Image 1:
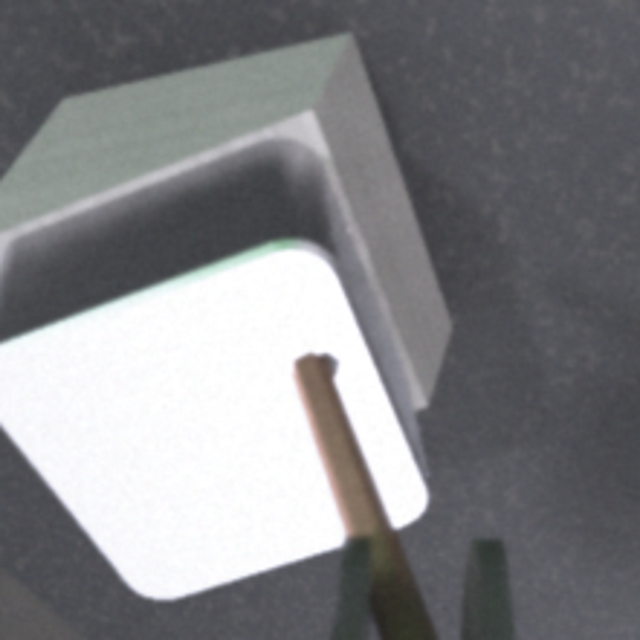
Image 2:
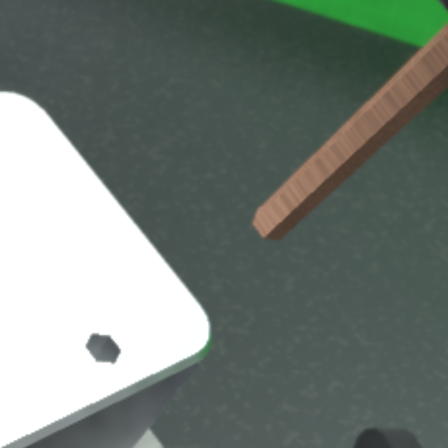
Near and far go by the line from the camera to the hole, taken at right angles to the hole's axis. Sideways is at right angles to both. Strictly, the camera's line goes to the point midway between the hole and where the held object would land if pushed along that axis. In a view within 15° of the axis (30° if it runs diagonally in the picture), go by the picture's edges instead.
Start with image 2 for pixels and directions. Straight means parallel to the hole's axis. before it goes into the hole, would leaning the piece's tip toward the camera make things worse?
no
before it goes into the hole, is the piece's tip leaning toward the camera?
no
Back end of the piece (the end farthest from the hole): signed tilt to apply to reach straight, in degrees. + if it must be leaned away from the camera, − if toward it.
3°
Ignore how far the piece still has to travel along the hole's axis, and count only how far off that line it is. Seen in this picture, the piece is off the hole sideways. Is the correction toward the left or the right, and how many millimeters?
Toward the left, 9.8 mm
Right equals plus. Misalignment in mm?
9.8 mm
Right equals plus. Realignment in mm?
-9.8 mm
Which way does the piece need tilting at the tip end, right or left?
Right
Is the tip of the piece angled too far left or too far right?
Too far left
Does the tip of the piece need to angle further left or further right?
Further right
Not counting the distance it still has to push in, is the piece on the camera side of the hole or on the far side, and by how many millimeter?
On the far side, 15.6 mm.
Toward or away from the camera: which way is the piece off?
Away from the camera
